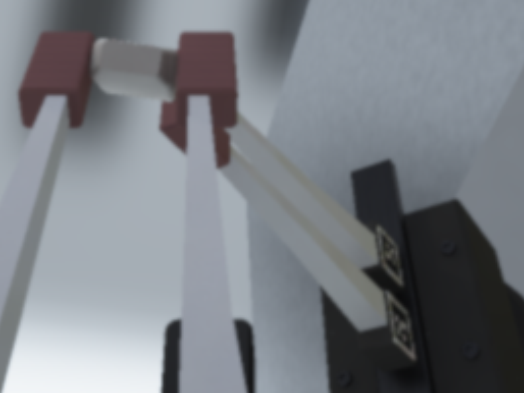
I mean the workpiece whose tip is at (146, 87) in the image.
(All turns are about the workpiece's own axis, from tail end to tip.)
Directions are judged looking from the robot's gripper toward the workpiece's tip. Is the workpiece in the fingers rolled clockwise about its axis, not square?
Yes
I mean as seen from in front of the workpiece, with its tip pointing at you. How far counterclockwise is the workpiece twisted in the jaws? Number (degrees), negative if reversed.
8
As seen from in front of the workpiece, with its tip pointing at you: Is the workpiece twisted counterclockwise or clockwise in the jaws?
Counterclockwise
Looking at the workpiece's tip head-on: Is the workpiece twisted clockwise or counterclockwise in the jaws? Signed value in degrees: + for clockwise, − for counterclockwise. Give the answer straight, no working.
-8
